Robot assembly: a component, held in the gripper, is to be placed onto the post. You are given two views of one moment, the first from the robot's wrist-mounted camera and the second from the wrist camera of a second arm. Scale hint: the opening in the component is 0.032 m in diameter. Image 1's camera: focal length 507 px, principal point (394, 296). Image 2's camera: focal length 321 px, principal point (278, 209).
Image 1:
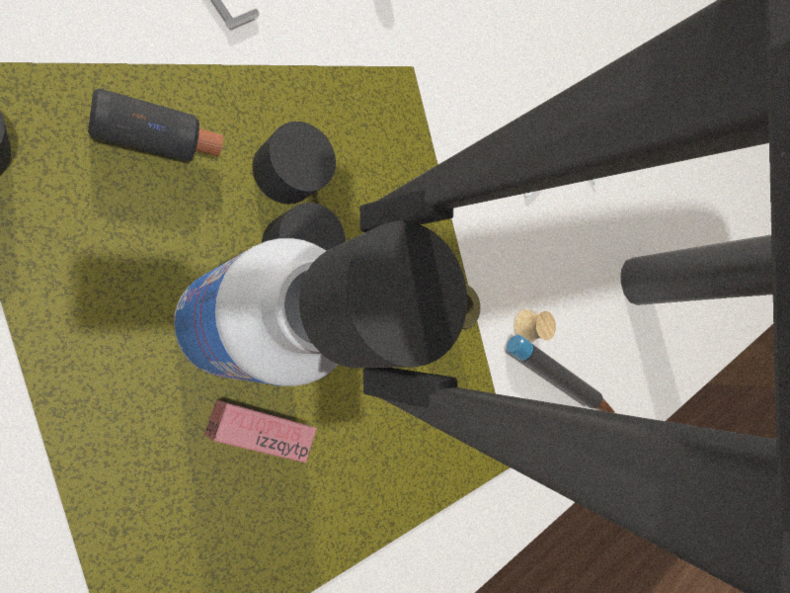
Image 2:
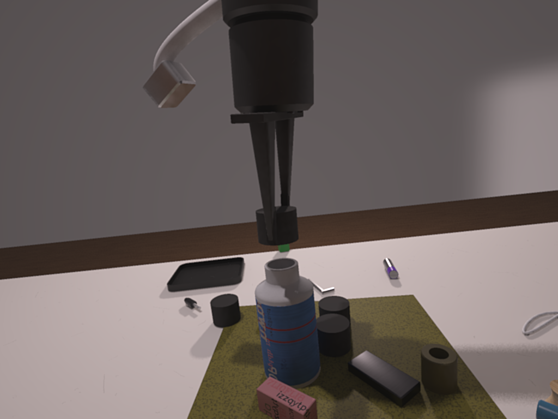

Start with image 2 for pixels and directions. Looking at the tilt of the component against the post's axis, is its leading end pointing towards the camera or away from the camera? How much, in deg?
2 deg towards
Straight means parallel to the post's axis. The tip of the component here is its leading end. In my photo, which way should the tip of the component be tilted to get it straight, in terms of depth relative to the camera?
Away from the camera
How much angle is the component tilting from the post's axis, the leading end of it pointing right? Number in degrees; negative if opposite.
-1
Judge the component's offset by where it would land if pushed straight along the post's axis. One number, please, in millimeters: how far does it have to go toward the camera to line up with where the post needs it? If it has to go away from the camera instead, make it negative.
-1.7 mm
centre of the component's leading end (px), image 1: (356, 305)
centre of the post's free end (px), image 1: (321, 306)
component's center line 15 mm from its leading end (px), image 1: (383, 299)
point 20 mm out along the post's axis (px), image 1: (349, 301)
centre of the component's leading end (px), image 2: (278, 239)
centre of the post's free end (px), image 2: (281, 263)
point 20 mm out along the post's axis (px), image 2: (278, 242)
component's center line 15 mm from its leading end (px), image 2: (277, 223)
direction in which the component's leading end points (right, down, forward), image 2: [0.08, 0.98, 0.17]
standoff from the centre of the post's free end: 0.0234 m
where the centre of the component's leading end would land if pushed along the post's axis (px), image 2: (281, 264)
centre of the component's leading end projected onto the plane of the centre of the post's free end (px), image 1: (323, 310)
